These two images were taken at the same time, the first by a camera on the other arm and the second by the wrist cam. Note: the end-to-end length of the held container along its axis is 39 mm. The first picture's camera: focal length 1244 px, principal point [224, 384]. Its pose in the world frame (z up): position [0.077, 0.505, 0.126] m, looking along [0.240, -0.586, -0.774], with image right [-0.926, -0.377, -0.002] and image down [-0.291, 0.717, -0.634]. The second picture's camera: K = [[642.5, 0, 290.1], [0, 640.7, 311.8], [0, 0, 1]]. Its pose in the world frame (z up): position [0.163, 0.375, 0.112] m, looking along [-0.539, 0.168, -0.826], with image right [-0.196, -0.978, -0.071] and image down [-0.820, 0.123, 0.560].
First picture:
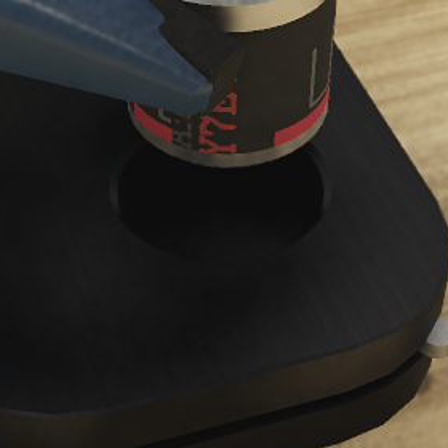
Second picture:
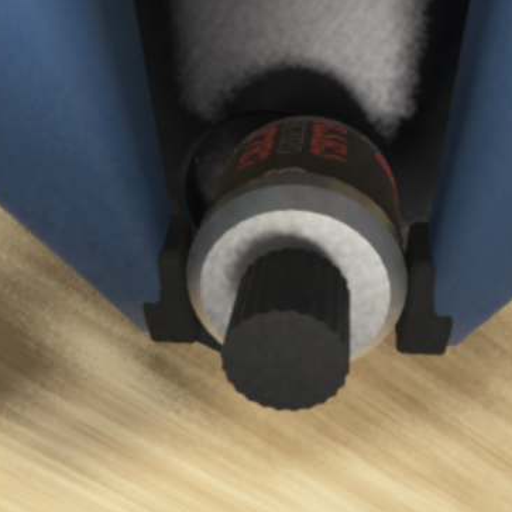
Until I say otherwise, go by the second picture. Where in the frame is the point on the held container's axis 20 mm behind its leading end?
[298, 266]
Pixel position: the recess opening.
[267, 200]
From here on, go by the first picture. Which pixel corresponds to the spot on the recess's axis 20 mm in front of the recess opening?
[220, 52]
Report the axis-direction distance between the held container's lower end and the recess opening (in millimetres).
5.7
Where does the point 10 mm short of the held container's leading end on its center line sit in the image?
[228, 47]
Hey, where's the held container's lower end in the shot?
[227, 111]
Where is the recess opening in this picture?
[220, 182]
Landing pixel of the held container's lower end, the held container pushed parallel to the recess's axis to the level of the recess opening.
[227, 145]
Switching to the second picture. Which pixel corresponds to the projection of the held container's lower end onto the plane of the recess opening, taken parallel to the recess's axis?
[309, 182]
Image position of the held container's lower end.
[307, 197]
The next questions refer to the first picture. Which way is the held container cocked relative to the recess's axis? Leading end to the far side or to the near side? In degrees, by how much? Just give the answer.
1° to the far side
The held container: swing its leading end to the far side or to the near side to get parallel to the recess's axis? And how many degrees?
1° to the near side
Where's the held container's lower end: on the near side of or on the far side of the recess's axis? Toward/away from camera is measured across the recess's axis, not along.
far side
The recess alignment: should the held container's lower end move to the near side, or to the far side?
near side
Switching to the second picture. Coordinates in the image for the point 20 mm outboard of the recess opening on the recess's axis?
[252, 263]
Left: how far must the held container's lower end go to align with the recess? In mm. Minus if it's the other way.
+5.9
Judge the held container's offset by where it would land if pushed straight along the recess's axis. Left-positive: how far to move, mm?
5.9 mm
